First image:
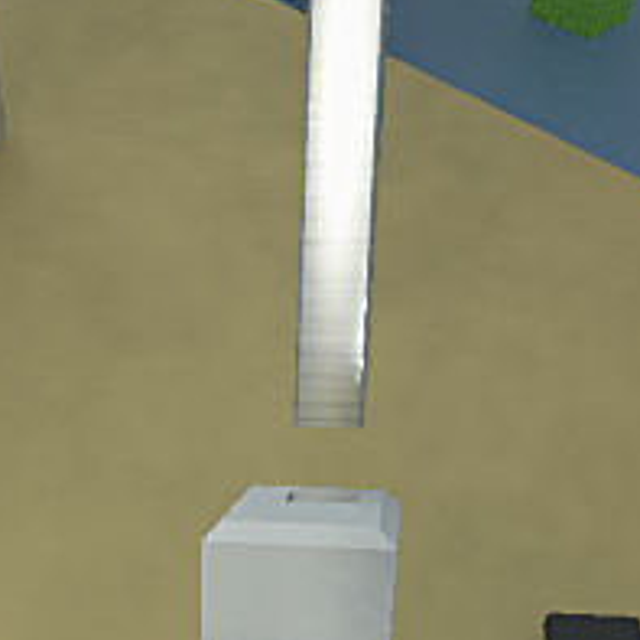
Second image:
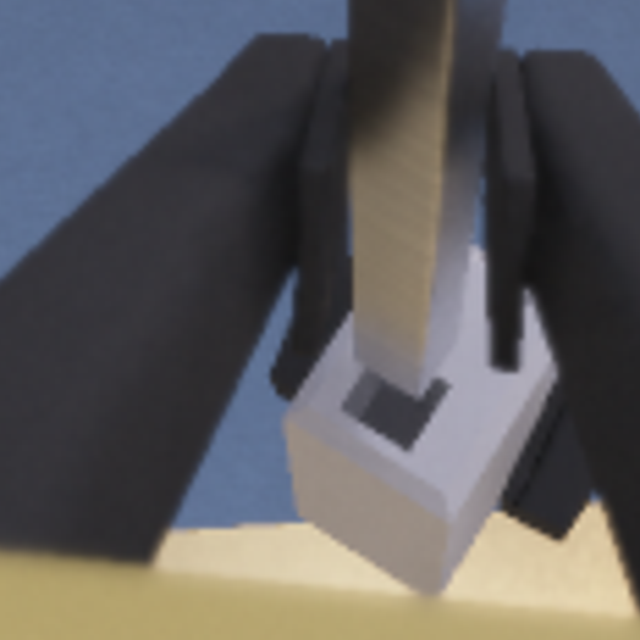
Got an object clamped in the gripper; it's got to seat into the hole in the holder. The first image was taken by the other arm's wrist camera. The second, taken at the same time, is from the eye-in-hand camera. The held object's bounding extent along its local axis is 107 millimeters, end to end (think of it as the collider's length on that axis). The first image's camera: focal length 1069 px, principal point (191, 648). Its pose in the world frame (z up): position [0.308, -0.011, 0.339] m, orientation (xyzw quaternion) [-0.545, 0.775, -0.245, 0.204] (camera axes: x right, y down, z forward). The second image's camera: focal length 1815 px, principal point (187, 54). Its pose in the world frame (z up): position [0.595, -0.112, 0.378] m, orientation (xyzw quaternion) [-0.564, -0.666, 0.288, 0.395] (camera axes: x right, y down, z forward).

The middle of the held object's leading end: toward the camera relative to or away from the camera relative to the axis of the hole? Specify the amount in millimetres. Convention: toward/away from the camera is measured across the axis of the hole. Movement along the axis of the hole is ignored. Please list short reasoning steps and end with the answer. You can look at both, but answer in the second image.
The second image: tip at (406, 347), hole at (395, 396)
The first image: tip at (330, 424), hole at (324, 496)
Let g be the gap along the axis, d the offset away from the second image's camera, and s the offset to the right in the second image
s ≈ 1.1 mm
In the second image it looks 6.3 mm out along the axis: 0.28 g + 0.96 d - 0.01 s = 6.3
In the first image it looks 10.4 mm out along the axis: 0.99 g - 0.15 d - 0.07 s = 10.4
Solving: g = 11.1 mm, d = 3.3 mm
Answer: Away, 3.3 mm
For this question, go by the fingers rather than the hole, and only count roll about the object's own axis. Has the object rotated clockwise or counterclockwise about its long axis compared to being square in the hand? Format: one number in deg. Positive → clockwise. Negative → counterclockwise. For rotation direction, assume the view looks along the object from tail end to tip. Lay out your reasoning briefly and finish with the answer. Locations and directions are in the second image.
Across its tip, its midline runs from (372, 326) to (440, 368)
Square in the fingers, that would run from (366, 343) to (445, 350)
So it's rolled about 28° clockwise
Answer: +28
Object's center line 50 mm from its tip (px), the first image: (347, 38)
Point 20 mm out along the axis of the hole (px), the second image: (397, 350)
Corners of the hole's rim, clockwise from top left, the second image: (381, 341), (451, 385), (408, 453), (338, 408)
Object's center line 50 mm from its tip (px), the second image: (415, 196)
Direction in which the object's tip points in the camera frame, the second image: [0.09, 0.45, 0.89]
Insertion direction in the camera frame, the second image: [0.09, 0.45, 0.89]
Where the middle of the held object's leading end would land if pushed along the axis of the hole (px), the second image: (404, 373)
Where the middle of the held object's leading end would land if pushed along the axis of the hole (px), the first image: (326, 500)
